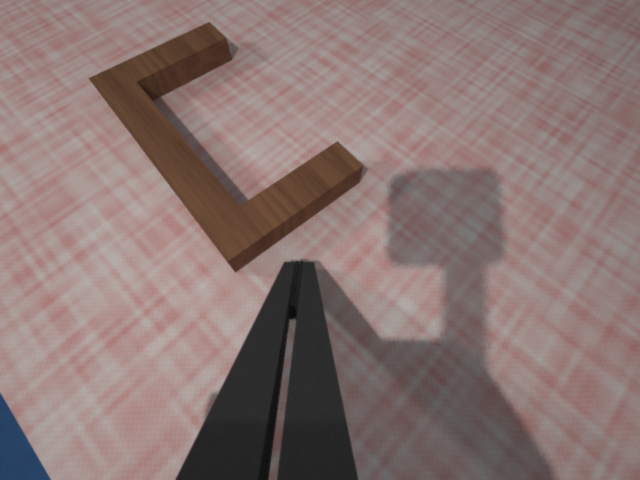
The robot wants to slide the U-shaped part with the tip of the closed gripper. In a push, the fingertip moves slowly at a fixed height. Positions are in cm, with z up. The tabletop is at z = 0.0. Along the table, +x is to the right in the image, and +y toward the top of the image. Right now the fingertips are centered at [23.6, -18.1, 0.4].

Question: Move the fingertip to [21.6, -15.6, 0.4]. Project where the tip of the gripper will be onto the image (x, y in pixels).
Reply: [263, 221]

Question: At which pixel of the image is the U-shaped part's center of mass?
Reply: [201, 139]

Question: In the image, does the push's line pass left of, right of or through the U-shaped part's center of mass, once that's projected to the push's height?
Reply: Through it

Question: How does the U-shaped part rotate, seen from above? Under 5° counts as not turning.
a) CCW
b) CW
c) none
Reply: c
